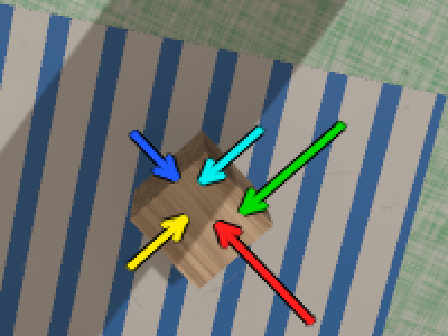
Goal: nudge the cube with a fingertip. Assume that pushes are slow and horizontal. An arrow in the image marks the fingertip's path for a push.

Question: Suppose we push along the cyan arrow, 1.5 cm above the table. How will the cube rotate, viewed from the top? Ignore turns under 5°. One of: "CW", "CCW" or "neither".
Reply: CCW
